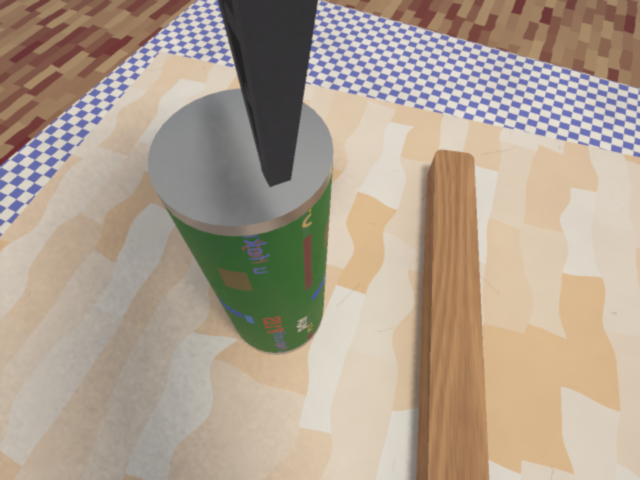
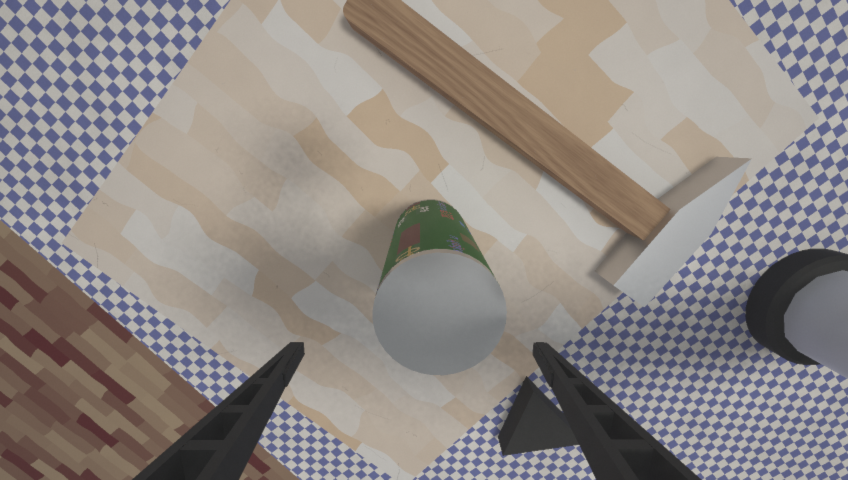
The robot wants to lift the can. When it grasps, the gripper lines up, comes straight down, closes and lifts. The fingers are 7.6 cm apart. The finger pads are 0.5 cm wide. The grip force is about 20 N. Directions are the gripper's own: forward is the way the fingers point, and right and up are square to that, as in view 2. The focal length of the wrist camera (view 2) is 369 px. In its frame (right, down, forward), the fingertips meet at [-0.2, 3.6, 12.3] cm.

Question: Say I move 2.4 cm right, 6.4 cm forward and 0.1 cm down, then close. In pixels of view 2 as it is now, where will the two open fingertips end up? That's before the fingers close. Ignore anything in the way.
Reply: [392, 280] and [542, 281]

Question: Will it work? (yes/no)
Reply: no

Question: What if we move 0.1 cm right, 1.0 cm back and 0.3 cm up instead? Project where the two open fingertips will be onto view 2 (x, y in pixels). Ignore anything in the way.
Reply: [296, 356] and [546, 356]

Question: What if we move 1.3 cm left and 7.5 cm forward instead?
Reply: [322, 271] and [466, 272]
